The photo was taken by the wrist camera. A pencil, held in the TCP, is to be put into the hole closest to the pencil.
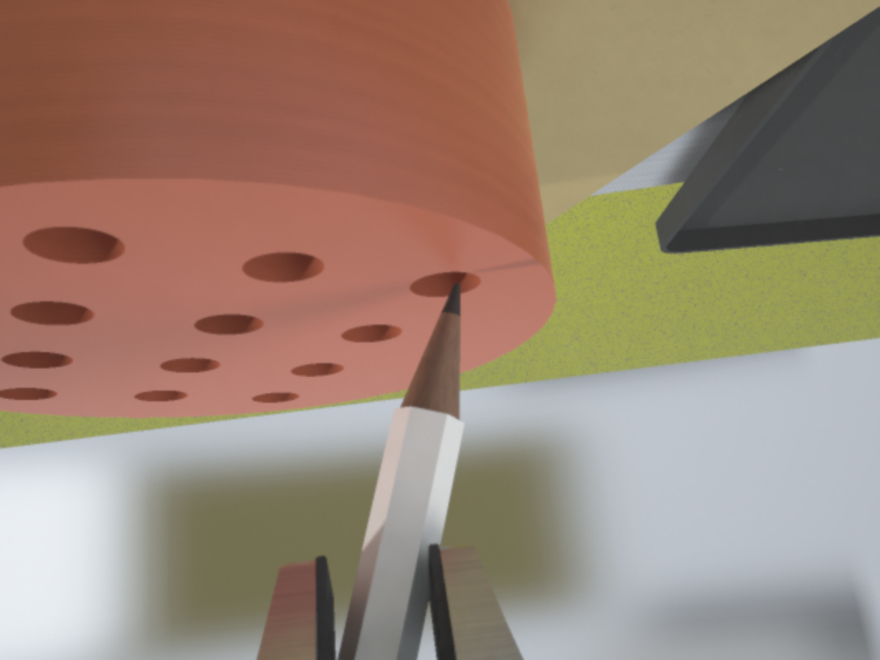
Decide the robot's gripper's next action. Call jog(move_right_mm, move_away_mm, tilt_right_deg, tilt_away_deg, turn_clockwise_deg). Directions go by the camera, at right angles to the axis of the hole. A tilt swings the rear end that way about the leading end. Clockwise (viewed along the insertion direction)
jog(-1.7, 3.8, 18, 1, 0)
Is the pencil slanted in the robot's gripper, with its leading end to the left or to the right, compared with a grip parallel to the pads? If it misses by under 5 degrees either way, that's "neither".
right
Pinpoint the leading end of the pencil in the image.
[457, 284]
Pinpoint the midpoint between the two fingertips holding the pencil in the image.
[379, 570]
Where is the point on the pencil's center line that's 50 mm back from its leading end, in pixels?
[379, 648]
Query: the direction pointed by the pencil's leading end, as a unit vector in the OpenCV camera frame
[0.20, -0.94, 0.27]
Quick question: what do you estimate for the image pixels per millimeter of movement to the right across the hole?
6.7
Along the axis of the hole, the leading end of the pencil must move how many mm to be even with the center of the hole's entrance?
1.5 mm
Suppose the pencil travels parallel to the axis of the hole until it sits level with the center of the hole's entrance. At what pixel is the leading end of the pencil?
[456, 274]
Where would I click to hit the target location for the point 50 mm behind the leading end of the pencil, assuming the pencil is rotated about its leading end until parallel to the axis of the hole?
[501, 655]
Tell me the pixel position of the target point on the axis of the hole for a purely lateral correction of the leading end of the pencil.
[446, 294]
